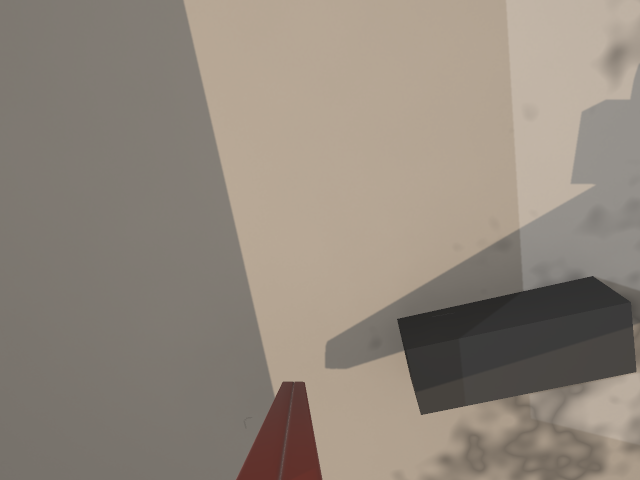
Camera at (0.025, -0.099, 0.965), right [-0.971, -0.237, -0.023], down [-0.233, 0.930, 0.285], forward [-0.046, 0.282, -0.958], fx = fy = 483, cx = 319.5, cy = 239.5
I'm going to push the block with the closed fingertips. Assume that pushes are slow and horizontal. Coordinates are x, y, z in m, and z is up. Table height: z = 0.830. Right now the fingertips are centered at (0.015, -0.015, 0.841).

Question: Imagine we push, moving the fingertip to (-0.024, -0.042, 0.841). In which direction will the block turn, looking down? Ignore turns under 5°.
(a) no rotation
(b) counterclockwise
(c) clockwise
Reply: c

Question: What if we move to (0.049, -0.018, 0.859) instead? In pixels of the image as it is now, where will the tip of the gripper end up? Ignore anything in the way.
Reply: (162, 397)
